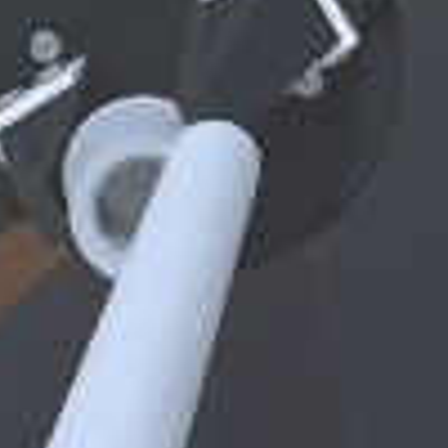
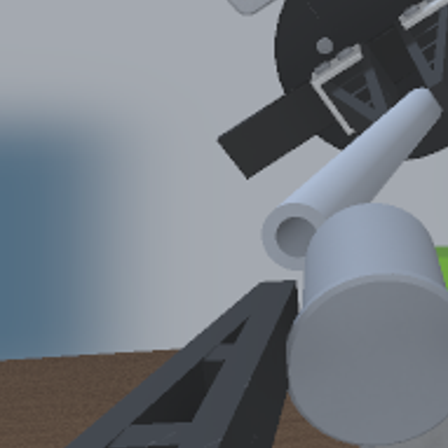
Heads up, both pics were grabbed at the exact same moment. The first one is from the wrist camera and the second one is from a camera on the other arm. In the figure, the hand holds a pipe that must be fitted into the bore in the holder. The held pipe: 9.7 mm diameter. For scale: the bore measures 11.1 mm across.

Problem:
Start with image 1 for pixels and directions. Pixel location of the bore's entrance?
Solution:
[145, 211]
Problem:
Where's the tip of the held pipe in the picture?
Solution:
[215, 163]
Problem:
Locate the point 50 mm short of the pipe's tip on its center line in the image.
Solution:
[144, 369]
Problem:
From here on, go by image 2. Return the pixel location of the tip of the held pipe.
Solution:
[296, 237]
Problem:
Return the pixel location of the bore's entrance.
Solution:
[371, 264]
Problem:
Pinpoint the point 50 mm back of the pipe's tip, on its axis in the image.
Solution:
[372, 158]
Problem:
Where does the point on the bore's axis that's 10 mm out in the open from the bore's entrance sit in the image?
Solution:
[368, 236]
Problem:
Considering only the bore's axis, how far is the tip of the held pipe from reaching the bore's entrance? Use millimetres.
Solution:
8 mm
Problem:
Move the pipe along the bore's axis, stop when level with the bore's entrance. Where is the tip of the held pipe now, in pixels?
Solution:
[294, 259]
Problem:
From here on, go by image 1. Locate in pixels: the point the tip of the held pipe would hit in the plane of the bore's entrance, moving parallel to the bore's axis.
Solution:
[211, 153]
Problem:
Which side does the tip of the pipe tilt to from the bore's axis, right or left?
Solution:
right
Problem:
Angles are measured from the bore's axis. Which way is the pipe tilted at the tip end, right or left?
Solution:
Right
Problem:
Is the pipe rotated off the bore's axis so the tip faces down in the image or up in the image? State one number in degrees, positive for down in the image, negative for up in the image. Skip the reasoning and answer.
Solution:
-11
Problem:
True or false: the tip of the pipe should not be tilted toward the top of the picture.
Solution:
True
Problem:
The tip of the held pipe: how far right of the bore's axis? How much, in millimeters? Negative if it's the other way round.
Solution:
7
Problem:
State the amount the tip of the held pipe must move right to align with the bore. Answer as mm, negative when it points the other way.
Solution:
-7
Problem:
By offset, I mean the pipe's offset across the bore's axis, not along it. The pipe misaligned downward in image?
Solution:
No
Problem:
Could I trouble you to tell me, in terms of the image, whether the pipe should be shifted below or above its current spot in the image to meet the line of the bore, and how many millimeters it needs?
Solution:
Below, 6 mm
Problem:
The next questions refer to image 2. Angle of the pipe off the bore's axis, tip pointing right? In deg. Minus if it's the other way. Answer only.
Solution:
-14
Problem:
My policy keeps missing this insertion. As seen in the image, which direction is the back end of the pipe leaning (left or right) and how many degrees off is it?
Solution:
Right, 14 degrees
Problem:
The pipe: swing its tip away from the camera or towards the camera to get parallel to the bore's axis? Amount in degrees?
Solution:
away, 4°
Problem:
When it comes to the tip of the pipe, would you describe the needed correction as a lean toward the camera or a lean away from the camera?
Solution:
Away
